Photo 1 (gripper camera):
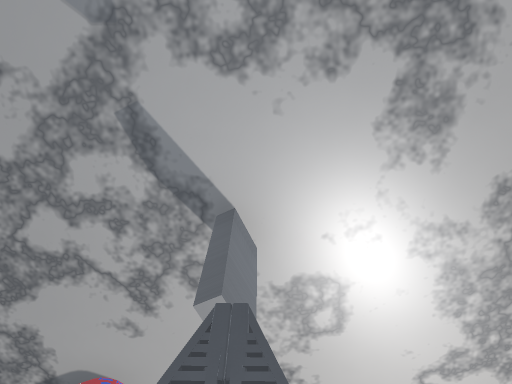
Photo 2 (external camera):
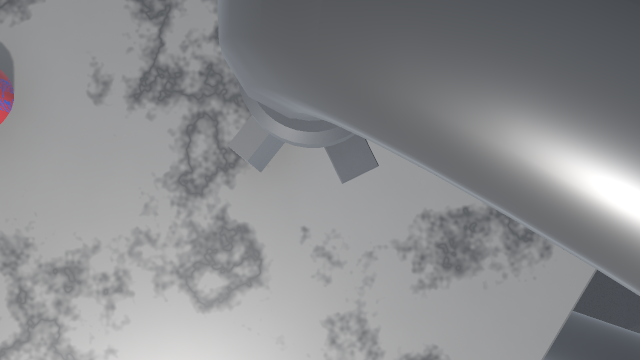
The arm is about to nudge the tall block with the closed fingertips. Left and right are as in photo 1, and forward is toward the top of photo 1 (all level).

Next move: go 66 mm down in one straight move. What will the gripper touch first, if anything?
Nothing
